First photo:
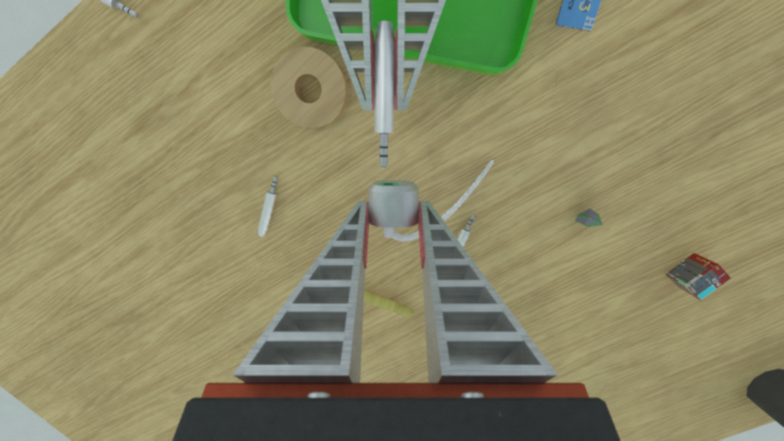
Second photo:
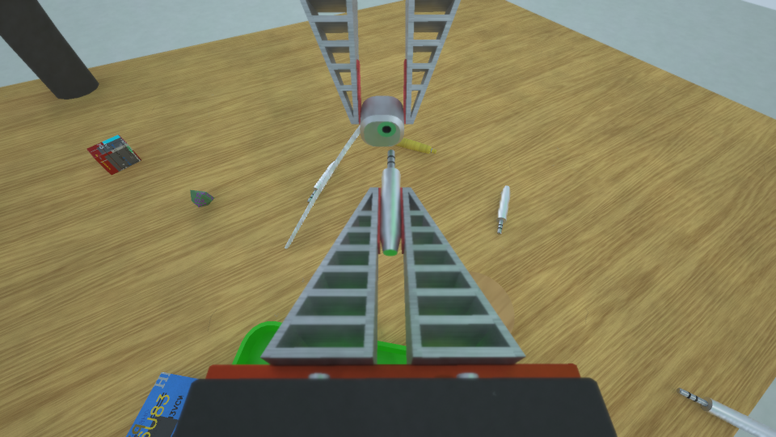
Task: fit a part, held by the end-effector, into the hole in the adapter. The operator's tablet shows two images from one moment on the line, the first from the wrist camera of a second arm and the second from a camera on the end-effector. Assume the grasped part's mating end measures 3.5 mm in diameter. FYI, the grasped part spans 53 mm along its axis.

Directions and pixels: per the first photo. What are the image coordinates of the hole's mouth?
[388, 184]

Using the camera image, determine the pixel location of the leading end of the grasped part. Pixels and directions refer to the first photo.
[383, 166]

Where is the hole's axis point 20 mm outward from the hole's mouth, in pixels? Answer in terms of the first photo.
[388, 132]

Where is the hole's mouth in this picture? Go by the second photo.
[386, 129]

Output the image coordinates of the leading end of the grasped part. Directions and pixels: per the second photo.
[391, 151]

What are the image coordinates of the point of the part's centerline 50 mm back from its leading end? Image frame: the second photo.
[390, 246]

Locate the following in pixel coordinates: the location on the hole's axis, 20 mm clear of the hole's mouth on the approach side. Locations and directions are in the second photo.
[386, 160]

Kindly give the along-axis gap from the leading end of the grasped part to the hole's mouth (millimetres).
6 mm

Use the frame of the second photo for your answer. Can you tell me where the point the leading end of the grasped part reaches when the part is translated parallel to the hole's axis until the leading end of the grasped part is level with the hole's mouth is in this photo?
[391, 143]

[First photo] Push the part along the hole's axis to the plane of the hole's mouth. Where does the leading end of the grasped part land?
[383, 180]

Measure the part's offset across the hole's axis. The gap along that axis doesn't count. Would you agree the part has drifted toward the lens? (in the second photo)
No

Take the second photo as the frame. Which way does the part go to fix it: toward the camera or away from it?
Toward the camera, 8 mm.

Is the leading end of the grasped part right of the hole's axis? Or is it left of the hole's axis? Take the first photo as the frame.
Left

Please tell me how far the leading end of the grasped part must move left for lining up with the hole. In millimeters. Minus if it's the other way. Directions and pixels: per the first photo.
-2
